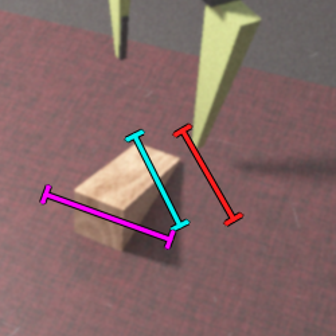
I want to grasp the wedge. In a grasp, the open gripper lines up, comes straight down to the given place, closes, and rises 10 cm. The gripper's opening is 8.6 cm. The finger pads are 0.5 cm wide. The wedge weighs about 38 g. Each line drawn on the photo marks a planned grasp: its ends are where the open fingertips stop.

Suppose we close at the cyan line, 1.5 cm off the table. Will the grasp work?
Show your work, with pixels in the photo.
Open fingertips: (134, 135) and (179, 225)
Way in: clear.
The fingers overlap it by 0.4 cm from their tips.
They meet a corner or a slope.
That's too steep for friction to hold.
Answer: No.
